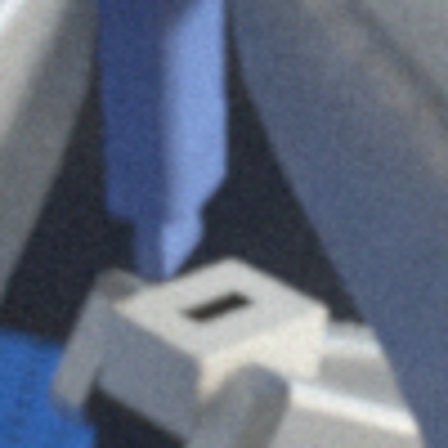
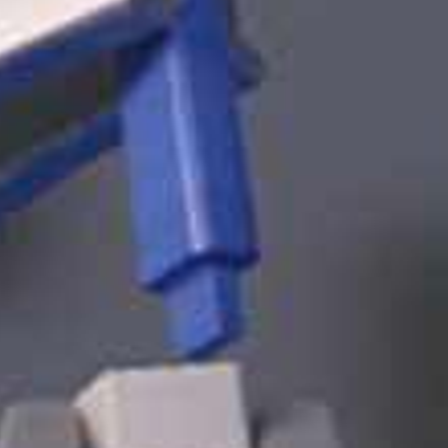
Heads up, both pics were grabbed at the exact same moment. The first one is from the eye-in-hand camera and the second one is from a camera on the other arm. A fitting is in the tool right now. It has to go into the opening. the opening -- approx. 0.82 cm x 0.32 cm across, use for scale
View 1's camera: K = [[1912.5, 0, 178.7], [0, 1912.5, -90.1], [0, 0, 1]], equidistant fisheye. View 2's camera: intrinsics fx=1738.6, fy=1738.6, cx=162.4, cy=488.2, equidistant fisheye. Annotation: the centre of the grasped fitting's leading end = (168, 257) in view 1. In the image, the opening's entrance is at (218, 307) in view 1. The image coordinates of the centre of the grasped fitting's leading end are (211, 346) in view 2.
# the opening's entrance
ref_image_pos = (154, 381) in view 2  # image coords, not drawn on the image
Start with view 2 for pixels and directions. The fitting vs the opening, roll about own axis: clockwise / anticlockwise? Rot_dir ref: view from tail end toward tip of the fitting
Anticlockwise
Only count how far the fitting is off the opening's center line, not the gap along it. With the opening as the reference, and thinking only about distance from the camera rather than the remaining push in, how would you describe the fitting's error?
Further from the camera than the target
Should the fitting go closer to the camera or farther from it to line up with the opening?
Closer
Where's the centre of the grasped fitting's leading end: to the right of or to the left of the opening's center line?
Right
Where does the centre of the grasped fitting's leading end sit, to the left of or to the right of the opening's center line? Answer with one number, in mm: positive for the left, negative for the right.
-5.8
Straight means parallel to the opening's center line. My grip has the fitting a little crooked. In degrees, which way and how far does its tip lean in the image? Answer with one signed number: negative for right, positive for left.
-2°
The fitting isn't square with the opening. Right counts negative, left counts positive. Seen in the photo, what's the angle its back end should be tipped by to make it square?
-2°
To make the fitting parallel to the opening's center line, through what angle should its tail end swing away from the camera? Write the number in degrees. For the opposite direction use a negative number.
-10
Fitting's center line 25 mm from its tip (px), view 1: (162, 26)
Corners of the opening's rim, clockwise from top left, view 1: (176, 312), (234, 289), (259, 302), (200, 326)
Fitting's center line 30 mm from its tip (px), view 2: (174, 73)
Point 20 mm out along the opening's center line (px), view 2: (134, 178)
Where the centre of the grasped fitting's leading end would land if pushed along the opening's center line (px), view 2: (214, 378)
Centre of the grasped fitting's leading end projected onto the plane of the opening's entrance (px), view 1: (164, 285)
